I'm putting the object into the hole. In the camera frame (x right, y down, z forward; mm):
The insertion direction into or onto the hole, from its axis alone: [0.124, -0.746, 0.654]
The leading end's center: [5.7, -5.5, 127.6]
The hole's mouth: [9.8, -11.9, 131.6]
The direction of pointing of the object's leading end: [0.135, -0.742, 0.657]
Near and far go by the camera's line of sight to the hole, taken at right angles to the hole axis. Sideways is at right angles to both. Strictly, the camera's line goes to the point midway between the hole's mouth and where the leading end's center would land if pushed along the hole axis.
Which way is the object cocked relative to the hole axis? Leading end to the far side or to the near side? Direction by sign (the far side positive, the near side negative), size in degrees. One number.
0
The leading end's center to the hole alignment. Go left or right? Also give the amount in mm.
3.0 mm right
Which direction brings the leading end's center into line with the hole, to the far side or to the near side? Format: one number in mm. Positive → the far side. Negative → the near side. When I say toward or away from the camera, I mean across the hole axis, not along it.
-1.4
